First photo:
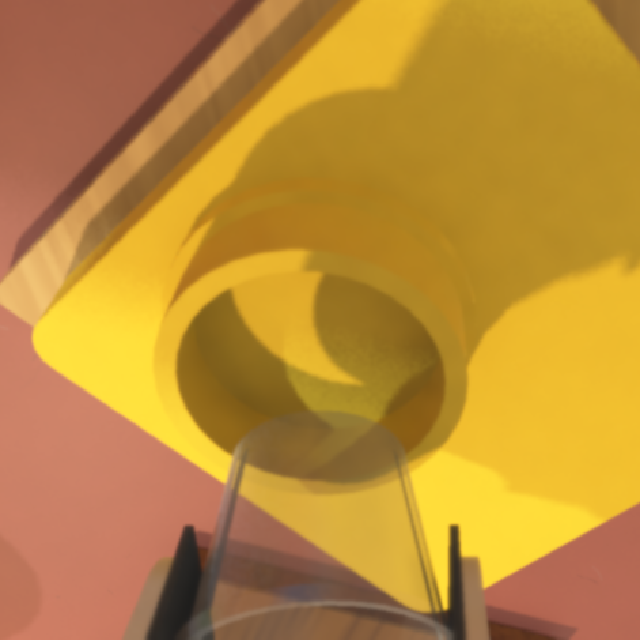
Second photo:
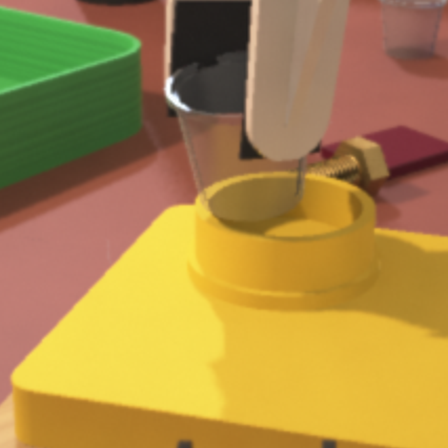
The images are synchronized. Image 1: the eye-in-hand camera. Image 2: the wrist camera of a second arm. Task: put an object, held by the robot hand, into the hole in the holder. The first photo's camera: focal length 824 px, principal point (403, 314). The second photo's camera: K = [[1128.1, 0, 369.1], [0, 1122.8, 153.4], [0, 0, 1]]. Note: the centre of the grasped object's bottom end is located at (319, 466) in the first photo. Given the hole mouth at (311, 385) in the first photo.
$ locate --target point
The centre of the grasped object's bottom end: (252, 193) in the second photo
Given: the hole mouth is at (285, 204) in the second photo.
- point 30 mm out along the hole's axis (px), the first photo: (284, 555)
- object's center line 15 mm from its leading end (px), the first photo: (319, 559)
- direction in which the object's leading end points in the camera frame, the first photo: [-0.07, -0.69, 0.72]
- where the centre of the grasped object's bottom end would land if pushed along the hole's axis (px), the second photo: (251, 214)
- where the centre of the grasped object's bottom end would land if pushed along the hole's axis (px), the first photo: (323, 439)

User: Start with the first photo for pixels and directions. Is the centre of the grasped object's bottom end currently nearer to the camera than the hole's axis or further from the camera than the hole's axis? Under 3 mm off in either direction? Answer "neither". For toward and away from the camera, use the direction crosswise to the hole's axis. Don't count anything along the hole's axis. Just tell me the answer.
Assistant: further

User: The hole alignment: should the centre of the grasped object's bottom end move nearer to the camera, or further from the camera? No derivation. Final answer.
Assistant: nearer

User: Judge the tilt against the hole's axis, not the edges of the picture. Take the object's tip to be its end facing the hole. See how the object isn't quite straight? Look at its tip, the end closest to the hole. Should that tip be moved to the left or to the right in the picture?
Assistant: Right

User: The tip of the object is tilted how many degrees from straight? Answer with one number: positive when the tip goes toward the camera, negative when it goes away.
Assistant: +8°
